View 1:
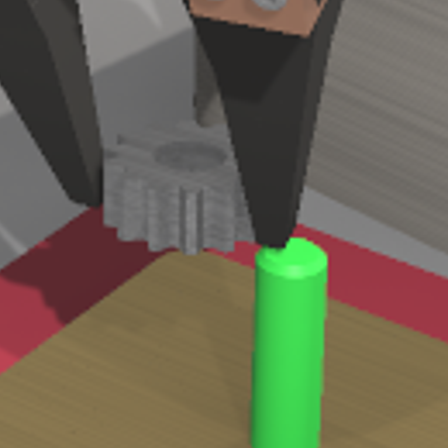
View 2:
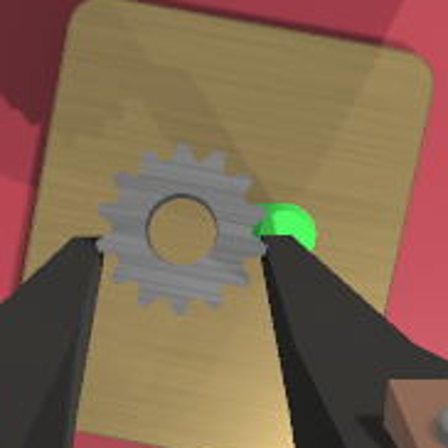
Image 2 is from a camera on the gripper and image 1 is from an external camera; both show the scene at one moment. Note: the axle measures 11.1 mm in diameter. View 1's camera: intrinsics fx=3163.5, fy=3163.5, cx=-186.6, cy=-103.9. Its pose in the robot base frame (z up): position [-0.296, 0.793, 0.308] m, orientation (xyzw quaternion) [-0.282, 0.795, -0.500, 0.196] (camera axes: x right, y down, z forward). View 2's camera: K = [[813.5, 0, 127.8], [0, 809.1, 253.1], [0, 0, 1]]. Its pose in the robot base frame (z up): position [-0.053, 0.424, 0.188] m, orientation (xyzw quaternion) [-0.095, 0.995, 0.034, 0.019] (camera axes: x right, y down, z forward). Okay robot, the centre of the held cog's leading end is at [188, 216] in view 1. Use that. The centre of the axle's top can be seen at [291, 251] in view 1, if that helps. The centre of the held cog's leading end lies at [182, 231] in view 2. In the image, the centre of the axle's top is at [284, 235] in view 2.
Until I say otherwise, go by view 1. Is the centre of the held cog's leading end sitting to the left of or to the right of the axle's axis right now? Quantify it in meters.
Left, 0.0162 m
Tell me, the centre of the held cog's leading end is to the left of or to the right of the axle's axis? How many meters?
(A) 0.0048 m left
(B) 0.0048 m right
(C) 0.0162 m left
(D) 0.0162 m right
C
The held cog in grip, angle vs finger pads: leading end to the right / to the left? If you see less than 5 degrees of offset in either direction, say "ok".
ok
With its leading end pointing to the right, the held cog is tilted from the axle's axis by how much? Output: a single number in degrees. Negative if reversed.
0.5
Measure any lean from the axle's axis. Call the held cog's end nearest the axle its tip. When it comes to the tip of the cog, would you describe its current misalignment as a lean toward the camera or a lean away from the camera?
Toward
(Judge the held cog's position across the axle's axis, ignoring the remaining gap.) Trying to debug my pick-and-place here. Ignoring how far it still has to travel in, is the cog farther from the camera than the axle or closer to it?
Farther
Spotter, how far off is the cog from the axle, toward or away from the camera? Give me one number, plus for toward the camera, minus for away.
-7.0 mm
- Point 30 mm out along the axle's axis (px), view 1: [298, 82]
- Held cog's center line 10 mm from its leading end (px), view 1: [189, 159]
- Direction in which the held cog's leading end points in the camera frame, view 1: [0.03, 0.94, 0.34]
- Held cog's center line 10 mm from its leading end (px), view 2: [181, 229]
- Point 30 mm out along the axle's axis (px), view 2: [317, 244]
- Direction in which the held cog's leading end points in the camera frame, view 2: [0.09, 0.01, 1.00]
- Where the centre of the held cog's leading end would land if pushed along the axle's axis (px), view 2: [182, 231]
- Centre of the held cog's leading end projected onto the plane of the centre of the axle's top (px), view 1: [188, 223]
